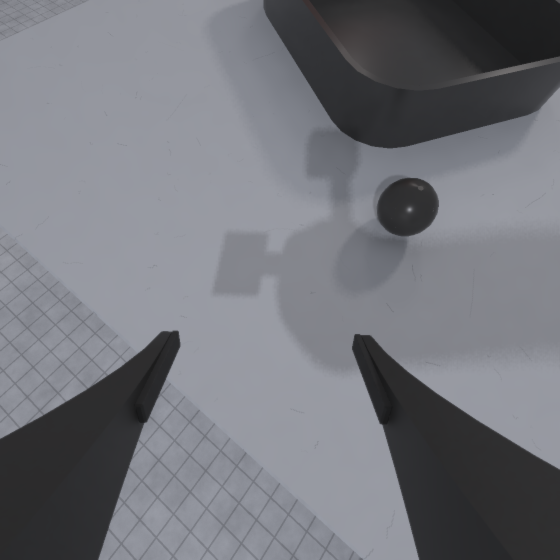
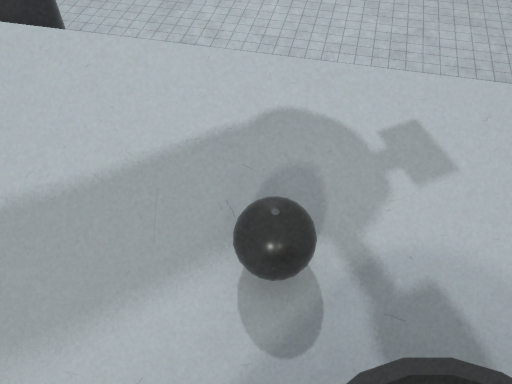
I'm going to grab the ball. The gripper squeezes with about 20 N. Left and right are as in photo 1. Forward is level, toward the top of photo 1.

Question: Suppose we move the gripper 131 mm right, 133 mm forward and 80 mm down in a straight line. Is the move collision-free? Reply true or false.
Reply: false
